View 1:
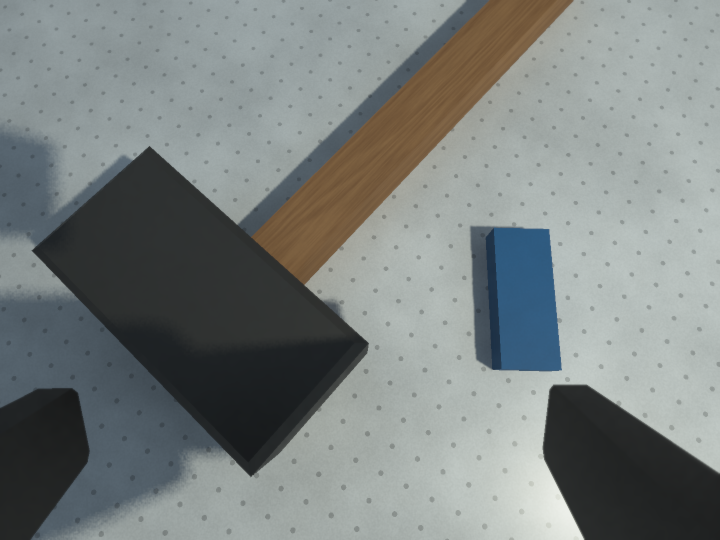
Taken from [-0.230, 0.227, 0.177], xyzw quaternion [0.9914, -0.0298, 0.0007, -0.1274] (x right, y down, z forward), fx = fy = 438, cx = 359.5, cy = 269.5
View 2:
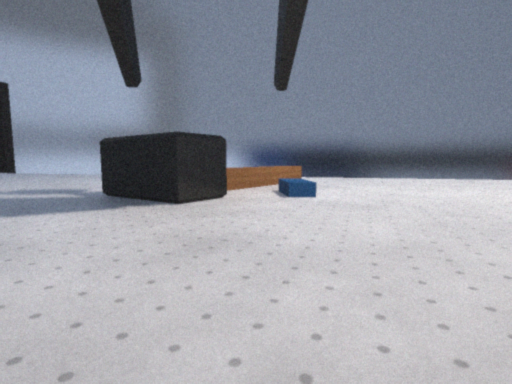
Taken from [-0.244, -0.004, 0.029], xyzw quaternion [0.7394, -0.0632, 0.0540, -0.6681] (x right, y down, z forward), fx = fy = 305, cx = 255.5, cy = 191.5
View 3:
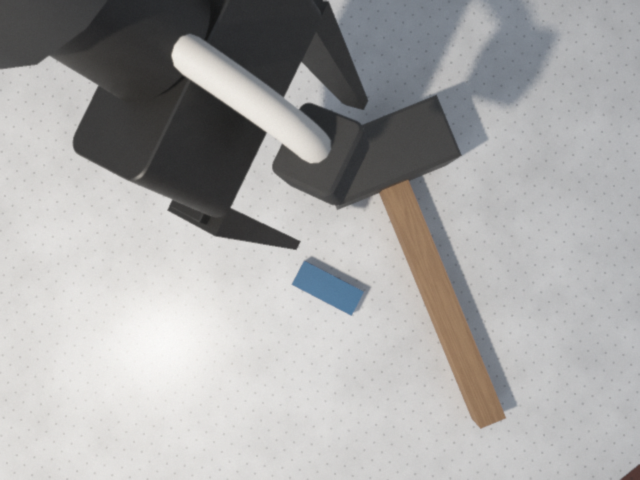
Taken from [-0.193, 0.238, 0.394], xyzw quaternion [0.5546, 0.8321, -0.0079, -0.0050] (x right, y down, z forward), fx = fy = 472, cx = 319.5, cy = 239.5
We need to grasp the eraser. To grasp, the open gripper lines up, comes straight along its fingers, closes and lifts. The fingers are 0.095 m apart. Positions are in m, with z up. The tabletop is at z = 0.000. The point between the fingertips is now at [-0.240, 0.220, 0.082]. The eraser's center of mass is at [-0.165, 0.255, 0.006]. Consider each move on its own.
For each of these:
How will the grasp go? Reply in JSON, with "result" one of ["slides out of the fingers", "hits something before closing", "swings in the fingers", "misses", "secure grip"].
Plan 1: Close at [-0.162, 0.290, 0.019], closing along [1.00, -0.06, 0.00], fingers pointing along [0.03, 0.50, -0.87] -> {"result": "misses"}
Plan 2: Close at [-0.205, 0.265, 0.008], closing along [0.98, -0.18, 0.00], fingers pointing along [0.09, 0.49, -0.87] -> {"result": "hits something before closing"}
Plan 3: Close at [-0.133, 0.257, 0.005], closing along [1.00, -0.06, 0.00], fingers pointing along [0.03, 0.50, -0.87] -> {"result": "secure grip"}
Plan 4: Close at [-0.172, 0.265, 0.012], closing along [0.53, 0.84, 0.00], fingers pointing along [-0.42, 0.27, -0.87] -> {"result": "slides out of the fingers"}
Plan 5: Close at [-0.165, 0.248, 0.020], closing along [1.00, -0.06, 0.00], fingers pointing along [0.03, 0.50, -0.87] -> {"result": "misses"}
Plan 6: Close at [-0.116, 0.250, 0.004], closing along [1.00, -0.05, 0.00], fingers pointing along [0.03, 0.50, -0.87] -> {"result": "hits something before closing"}
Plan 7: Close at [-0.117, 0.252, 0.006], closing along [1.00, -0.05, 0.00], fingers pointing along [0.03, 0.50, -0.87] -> {"result": "hits something before closing"}
